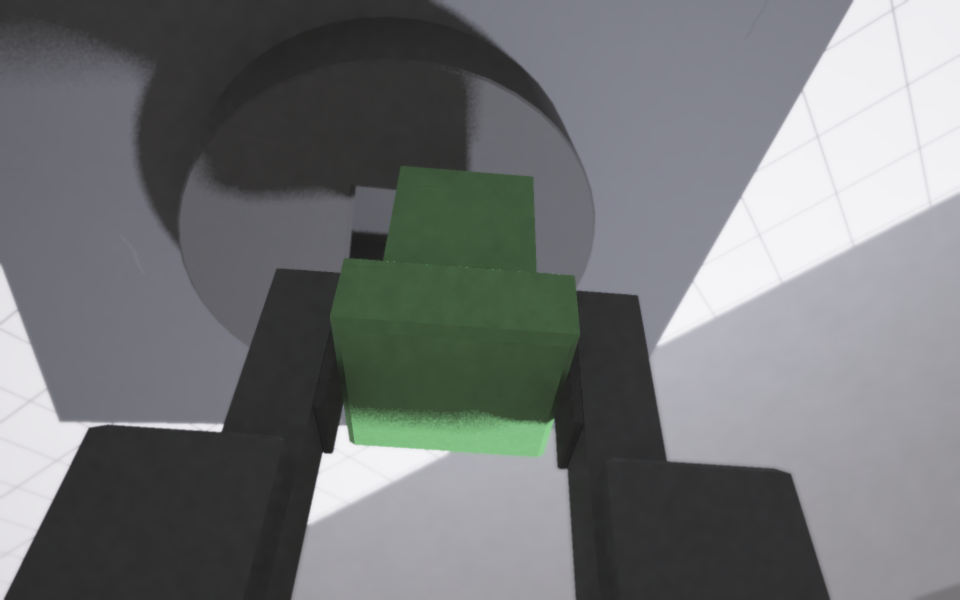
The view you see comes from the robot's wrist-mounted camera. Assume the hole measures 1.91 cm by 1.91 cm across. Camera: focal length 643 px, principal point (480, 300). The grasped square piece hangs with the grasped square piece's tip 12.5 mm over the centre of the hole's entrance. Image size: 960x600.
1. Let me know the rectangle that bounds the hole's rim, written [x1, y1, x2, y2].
[347, 189, 467, 282]
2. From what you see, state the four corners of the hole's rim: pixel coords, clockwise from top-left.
(355, 189), (467, 200), (448, 282), (347, 275)
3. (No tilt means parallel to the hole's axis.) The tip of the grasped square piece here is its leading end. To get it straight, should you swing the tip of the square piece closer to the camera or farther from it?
farther
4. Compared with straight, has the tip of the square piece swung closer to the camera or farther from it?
closer
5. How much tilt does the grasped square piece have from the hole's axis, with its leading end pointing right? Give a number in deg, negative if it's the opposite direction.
10
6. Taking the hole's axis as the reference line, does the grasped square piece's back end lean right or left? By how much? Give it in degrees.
10° left
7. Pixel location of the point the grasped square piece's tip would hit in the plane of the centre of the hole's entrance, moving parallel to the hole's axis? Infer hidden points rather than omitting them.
(455, 173)
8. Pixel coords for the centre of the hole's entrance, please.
(405, 239)
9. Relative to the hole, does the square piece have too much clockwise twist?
No.
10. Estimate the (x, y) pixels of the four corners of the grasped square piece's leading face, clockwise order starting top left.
(406, 167), (527, 177), (513, 262), (407, 254)
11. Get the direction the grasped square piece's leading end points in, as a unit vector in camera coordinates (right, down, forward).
[0.03, -0.75, 0.66]
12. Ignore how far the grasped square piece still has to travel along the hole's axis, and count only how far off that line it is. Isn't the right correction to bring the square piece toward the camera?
No
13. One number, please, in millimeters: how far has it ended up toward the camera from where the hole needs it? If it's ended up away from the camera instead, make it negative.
+12.5 mm
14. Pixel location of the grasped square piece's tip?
(463, 218)
